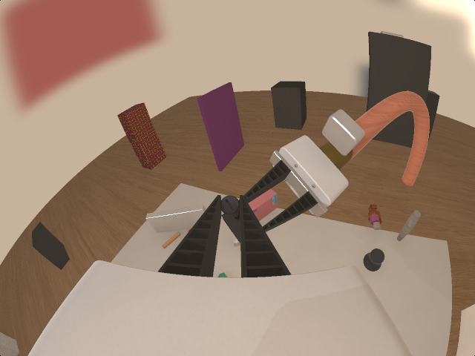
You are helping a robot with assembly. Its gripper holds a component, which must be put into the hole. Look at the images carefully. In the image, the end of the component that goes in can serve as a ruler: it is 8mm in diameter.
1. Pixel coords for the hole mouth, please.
[237, 214]
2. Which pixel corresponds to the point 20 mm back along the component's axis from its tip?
[232, 210]
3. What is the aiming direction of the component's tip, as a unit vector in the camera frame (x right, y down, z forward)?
[0.08, 0.34, 0.94]
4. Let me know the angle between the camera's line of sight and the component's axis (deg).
10
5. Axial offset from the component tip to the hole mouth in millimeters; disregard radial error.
Unclear when looking along the axis: roughly 0 to 15 mm. A look from the side would settle it.
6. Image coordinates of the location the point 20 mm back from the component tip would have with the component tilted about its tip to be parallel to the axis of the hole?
[234, 208]
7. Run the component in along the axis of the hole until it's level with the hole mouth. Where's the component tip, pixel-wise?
[235, 214]
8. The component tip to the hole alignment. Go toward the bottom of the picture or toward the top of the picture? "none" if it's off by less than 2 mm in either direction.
none
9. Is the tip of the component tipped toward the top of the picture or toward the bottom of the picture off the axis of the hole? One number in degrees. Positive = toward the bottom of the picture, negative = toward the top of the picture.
-4
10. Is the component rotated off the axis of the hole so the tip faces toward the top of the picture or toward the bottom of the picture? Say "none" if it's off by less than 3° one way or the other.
up
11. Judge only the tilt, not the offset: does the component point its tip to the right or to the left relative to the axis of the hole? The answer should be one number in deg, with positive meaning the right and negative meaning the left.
5
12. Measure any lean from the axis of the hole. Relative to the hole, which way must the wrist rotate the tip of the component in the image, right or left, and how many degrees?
Left, 5 degrees
